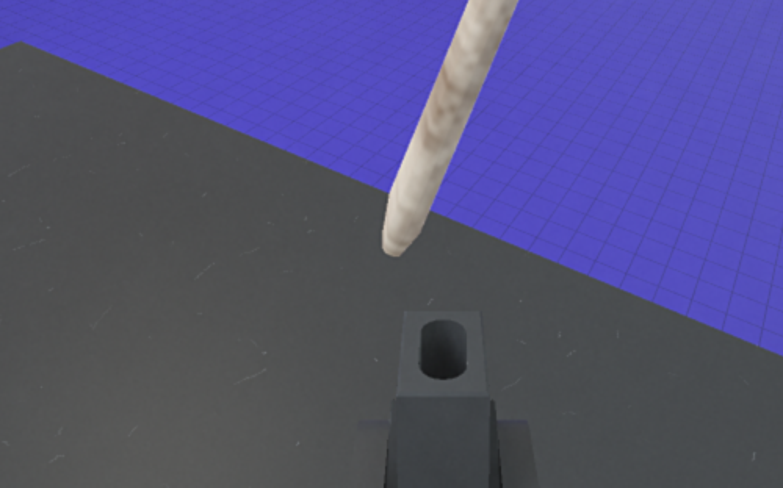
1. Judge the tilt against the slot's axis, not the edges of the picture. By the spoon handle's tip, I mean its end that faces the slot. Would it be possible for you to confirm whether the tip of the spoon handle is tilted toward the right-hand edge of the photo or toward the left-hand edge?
It is tilted toward the left-hand edge.
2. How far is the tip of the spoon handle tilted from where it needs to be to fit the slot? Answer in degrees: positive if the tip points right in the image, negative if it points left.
-22°
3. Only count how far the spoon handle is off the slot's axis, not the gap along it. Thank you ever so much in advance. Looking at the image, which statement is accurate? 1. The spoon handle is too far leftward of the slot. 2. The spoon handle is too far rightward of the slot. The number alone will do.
1
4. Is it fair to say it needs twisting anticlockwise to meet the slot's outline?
No
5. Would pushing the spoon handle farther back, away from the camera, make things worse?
No
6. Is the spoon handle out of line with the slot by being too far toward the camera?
Yes
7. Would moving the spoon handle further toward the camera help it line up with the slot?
No
